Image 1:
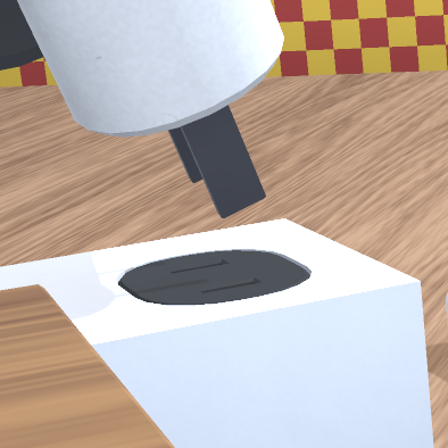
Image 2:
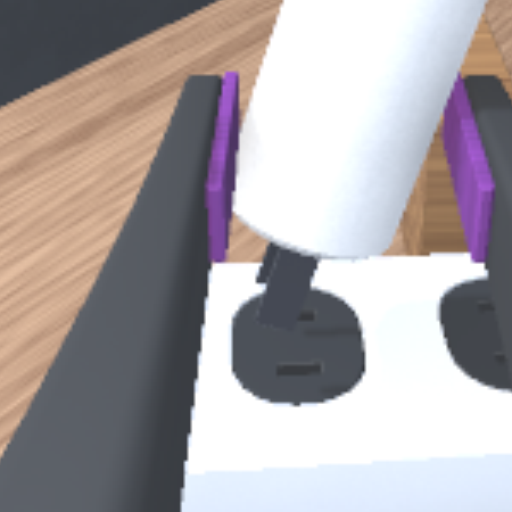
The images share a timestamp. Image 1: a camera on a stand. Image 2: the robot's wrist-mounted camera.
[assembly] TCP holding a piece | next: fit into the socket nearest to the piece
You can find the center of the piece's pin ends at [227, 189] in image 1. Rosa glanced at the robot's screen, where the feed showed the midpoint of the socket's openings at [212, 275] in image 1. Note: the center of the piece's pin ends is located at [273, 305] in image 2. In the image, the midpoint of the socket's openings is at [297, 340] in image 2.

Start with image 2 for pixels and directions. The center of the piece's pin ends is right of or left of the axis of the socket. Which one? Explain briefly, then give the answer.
Tip at [273, 305], socket at [297, 340]
Gap along the axis ≈ 10.3 mm
Pushed straight in, it lands at [274, 352]
Its miss has a component of 23.6 px left
Scale that way ≈ 5.93 px/mm
Offset = 23.6 / 5.93 = 4.0 mm
Answer: Left
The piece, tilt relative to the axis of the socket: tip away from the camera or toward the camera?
Toward
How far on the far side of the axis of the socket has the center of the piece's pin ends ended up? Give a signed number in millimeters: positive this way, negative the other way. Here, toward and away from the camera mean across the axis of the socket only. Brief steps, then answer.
Image 2: tip at [273, 305], socket at [297, 340]
Image 1: tip at [227, 189], socket at [212, 275]
Let g be the gap along the axis, d the offset away from image 2's camera, and s the offset to the right in image 2
s ≈ -4.0 mm
In image 2 it looks 5.5 mm out along the axis: 0.72 g + 0.69 d + 0.01 s = 5.5
In image 1 it looks 10.8 mm out along the axis: 0.97 g - 0.23 d - 0.06 s = 10.8
Solving: g = 10.3 mm, d = -2.7 mm
Answer: -2.7
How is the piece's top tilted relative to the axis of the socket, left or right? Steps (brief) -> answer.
Tip at [273, 305]
50 mm back along its center line: [377, 18]
If it were straight, that would be at [266, 25]
The difference has a component of 113.9 px right
At about 7.05 px/mm, that's 113.9 / 7.05 = 16.2 mm
Its top leans asin(16.2 / 50) = 19° that way, so its tip points left
Answer: Right
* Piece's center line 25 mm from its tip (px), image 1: [154, 18]
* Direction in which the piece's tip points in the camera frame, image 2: [-0.32, 0.91, 0.28]
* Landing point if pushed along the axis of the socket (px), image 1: [236, 266]
